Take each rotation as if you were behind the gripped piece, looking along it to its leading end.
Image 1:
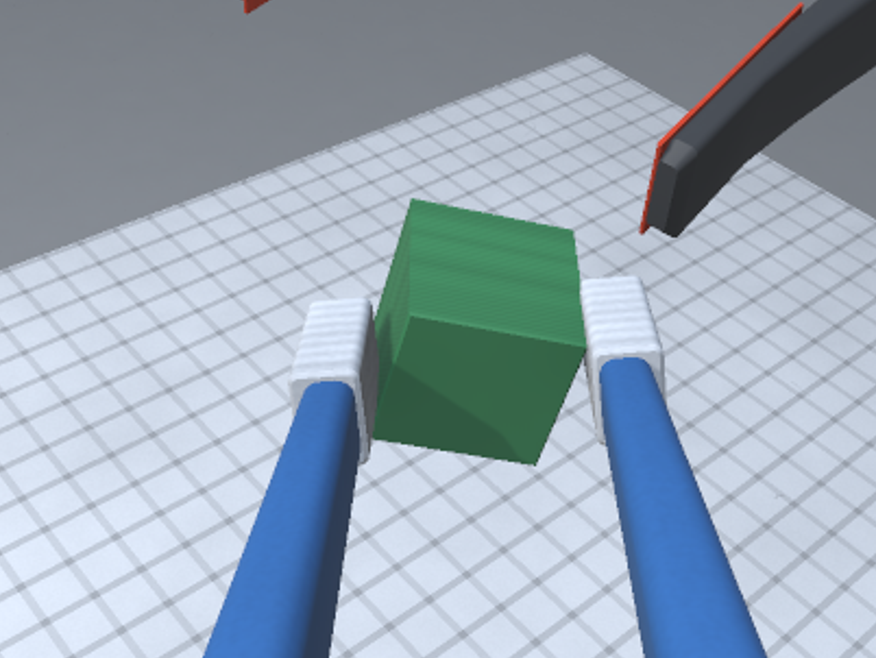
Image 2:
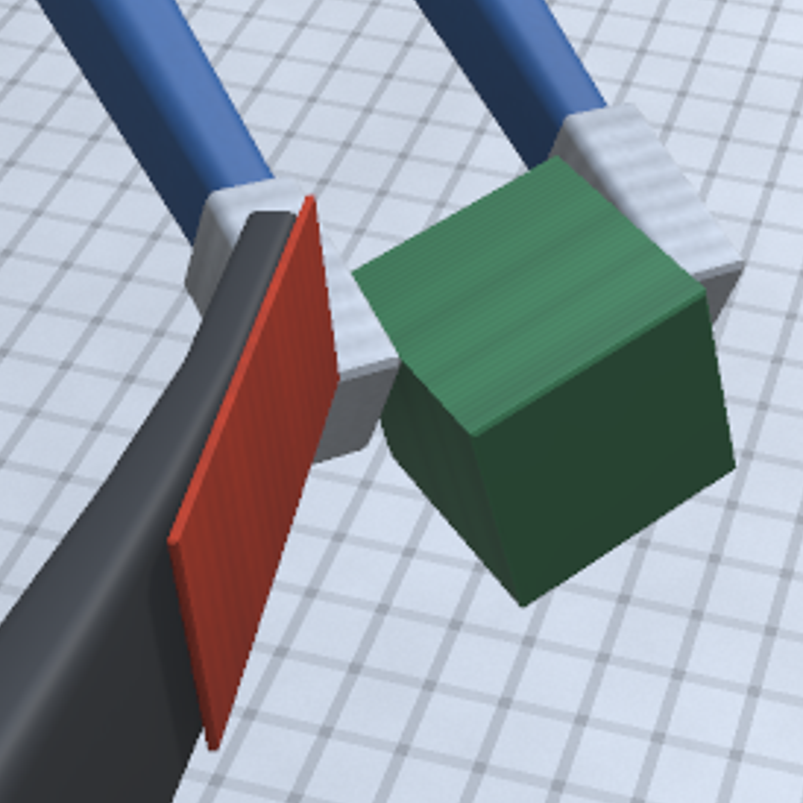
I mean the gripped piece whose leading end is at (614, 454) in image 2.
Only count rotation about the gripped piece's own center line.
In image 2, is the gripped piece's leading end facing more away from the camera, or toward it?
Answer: Toward

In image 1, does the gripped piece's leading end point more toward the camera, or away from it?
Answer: Away

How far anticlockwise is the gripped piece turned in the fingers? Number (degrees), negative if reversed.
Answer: -20

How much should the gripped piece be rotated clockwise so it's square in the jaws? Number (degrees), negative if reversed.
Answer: -20
